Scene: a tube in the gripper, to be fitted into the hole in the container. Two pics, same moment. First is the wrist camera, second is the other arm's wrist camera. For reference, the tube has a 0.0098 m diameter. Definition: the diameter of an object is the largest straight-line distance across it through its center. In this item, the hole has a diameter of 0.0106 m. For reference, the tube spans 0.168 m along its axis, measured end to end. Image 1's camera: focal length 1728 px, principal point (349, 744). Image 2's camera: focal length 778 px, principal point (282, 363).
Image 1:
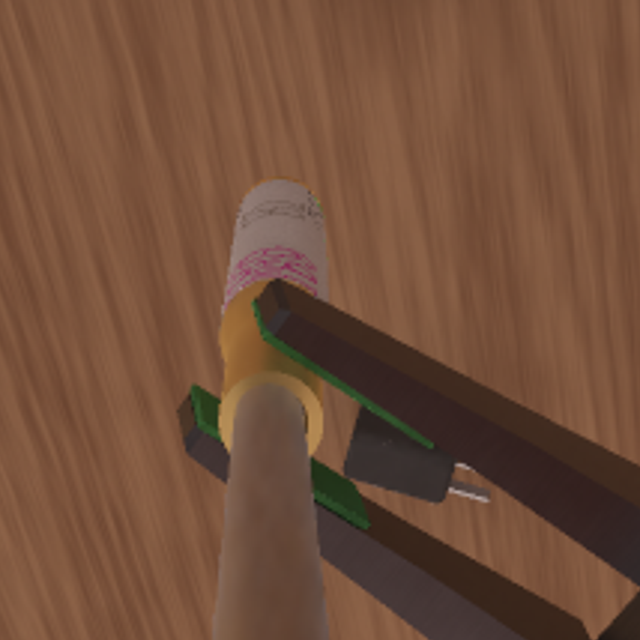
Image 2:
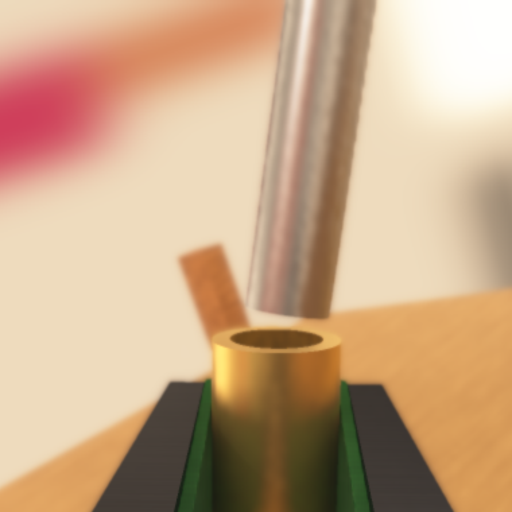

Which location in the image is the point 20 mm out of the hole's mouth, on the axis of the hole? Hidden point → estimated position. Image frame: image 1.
(268, 472)
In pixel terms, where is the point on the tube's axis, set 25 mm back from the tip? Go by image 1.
(269, 454)
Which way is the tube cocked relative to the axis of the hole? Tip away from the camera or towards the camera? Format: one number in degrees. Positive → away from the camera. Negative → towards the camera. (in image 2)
-3.9
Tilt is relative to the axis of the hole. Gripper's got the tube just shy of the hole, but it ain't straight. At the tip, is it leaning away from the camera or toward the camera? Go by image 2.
Toward
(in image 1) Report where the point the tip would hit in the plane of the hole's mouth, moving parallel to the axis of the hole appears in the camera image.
(269, 412)
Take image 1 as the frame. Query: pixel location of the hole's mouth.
(271, 423)
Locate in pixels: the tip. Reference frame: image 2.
(287, 311)
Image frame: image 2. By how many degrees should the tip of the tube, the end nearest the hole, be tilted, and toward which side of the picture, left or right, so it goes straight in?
7.1° to the right
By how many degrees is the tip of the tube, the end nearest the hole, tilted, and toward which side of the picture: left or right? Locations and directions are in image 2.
7.1° to the left
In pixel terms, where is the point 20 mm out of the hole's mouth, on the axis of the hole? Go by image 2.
(279, 155)
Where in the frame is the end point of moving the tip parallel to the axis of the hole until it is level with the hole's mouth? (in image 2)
(286, 336)
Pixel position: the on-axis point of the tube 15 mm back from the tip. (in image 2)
(306, 178)
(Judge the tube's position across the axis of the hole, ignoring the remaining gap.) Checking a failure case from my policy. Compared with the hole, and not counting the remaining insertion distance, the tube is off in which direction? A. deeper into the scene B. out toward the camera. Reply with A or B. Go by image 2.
A
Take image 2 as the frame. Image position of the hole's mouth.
(276, 338)
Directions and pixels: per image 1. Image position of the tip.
(269, 418)
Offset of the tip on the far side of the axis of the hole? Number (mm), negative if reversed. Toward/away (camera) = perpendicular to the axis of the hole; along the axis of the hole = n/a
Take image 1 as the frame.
-1.6
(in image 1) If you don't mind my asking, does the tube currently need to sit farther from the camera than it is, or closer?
farther
